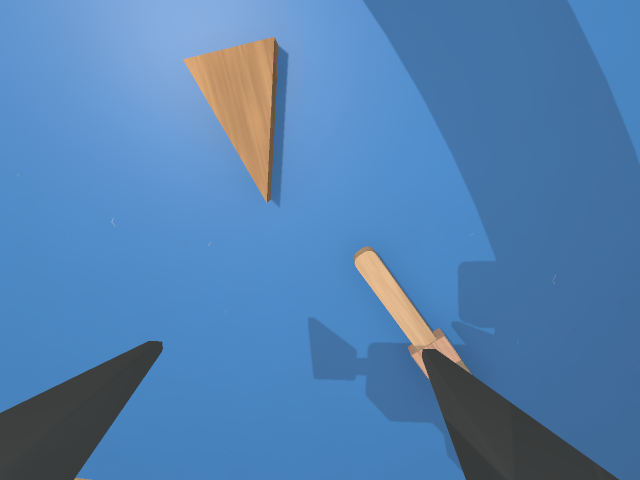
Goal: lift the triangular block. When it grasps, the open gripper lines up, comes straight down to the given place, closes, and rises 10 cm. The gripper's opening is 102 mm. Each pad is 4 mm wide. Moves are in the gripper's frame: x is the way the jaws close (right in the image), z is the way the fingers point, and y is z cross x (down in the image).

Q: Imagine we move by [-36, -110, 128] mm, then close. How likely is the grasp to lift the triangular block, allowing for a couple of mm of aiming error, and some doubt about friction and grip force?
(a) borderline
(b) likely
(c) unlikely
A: b

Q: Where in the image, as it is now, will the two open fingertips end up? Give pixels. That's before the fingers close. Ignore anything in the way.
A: [183, 96] and [333, 98]

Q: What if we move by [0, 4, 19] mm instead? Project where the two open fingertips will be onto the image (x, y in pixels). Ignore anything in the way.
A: [183, 329] and [410, 336]

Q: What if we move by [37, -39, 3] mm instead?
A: [252, 252] and [531, 258]

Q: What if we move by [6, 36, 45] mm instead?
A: [219, 358] and [405, 364]

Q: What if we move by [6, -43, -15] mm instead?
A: [144, 252] and [467, 259]

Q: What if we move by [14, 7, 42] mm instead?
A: [228, 313] and [426, 319]

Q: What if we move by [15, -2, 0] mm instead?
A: [200, 342] and [462, 349]

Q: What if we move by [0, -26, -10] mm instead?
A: [141, 293] and [436, 301]

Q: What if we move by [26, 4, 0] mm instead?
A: [229, 357] and [488, 365]
